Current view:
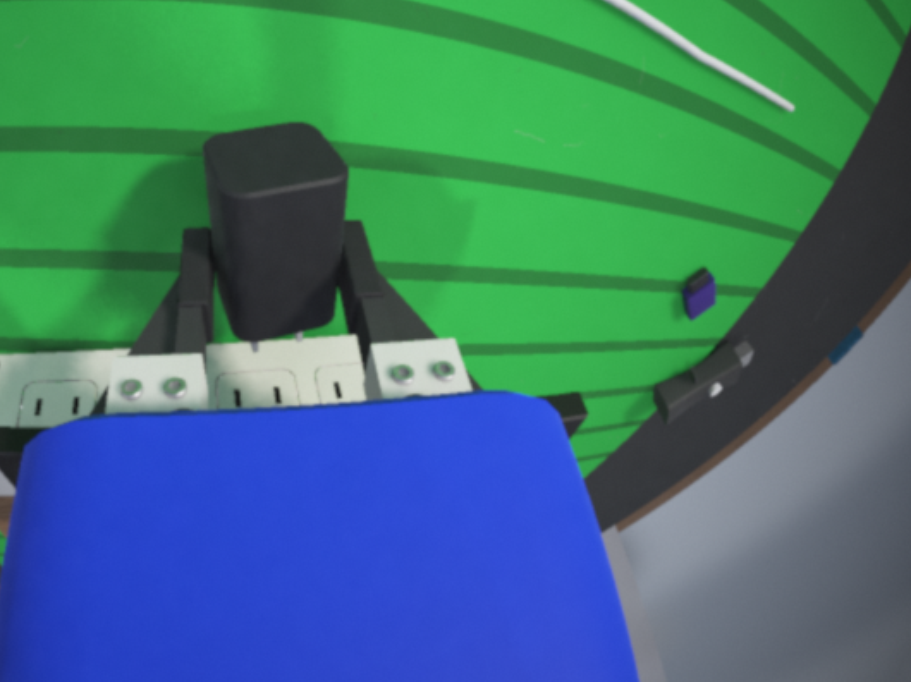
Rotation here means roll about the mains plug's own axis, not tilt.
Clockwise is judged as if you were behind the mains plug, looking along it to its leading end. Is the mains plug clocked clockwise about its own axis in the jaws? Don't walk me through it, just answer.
No
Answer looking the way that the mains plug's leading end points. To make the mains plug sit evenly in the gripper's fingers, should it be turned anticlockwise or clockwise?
Clockwise
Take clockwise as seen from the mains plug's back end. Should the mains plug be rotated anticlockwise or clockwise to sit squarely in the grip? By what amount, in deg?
13° clockwise
